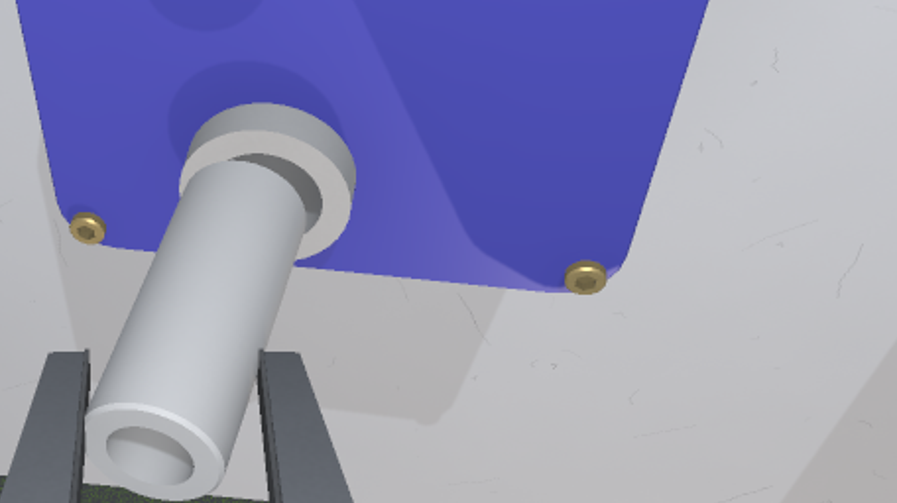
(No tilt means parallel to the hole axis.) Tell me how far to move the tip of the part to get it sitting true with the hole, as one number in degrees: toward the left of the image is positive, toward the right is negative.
4°

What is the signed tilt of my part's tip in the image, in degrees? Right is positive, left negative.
4°

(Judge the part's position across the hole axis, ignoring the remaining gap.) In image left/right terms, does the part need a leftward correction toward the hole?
No

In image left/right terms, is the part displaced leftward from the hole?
Yes

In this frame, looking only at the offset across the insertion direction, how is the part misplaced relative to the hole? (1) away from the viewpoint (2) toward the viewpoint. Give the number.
2

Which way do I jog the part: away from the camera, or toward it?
away

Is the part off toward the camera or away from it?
toward
